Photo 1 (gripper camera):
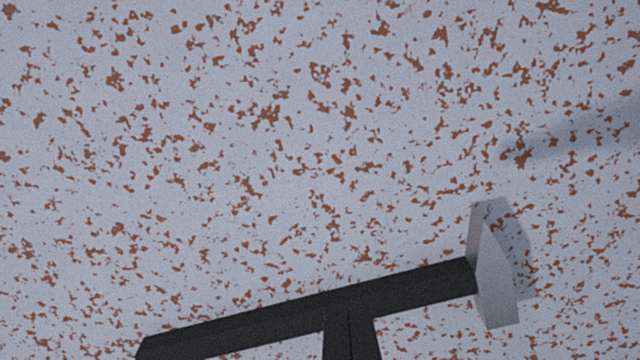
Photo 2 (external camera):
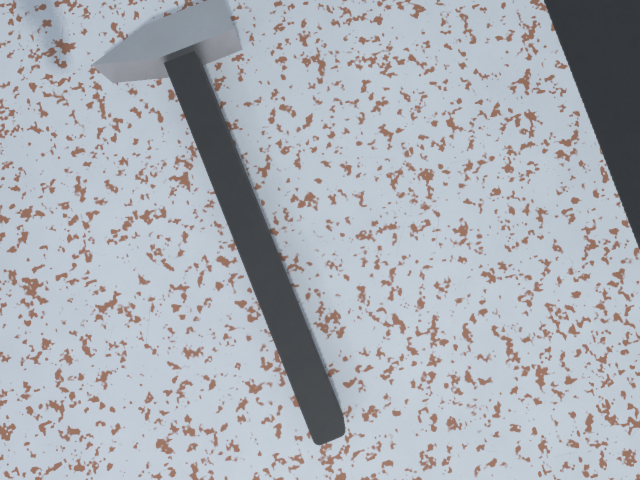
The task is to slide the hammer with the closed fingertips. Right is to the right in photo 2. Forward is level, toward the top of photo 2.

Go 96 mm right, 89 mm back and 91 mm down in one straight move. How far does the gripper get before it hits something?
All the way
